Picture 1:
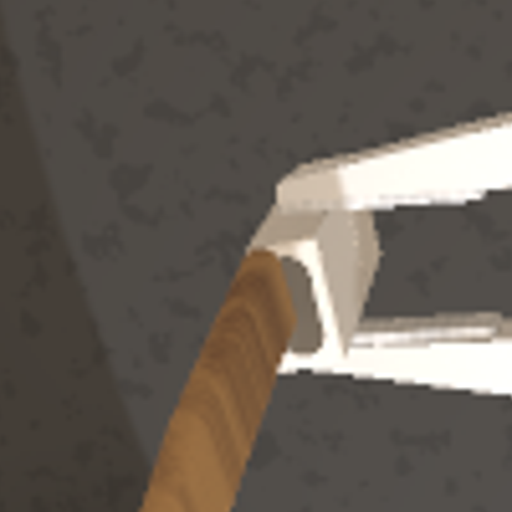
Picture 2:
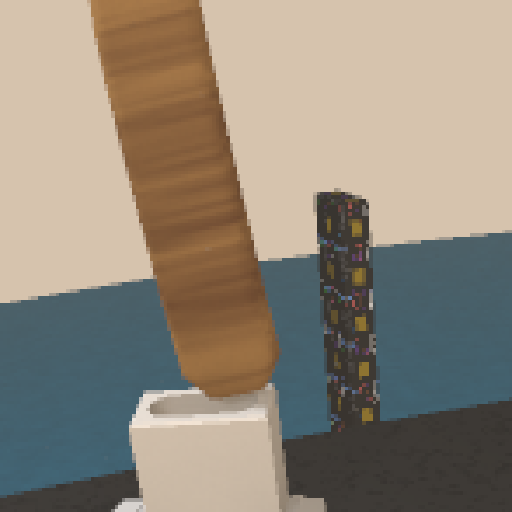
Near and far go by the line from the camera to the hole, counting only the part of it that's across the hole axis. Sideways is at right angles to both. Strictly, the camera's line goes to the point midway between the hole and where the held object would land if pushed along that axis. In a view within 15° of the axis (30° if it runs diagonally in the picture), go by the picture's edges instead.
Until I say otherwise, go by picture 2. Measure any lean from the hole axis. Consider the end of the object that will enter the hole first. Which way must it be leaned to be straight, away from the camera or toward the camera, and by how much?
Away from the camera, 5°
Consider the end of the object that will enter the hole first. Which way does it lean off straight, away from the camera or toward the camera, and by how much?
Toward the camera, 5°
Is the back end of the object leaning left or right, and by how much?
Left, 7°
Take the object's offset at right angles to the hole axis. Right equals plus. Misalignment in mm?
5.0 mm
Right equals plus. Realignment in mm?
-5.0 mm
